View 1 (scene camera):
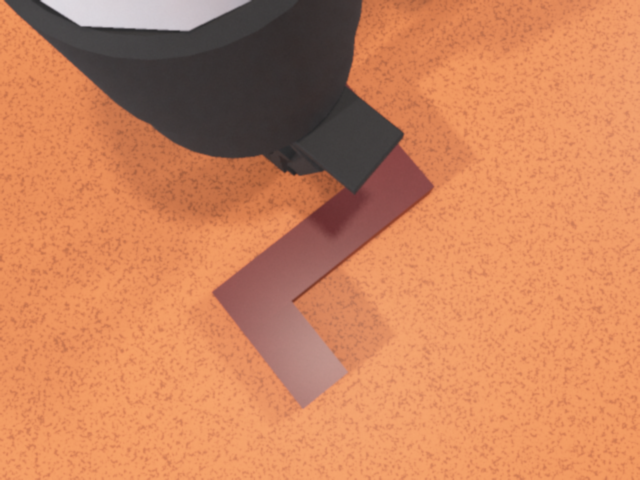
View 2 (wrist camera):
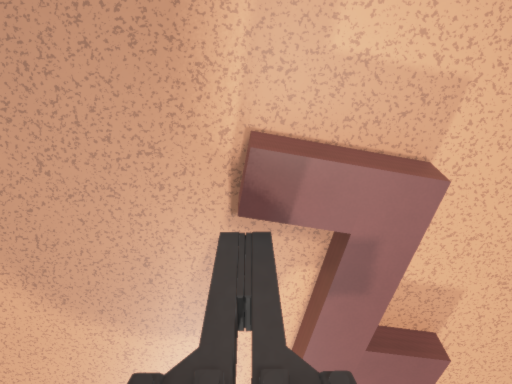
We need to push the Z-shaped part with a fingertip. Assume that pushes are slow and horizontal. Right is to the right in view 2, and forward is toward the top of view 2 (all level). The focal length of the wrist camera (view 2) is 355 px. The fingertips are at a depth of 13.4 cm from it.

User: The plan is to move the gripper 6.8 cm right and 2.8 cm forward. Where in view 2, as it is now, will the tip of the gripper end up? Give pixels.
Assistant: (444, 182)

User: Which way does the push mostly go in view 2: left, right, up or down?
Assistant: right

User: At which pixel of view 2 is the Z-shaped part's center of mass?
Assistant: (354, 284)

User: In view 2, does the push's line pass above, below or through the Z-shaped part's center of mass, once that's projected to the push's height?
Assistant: Above it

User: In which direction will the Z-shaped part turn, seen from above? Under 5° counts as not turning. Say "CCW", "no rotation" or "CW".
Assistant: CW

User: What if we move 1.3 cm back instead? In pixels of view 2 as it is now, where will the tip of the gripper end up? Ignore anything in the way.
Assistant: (246, 276)
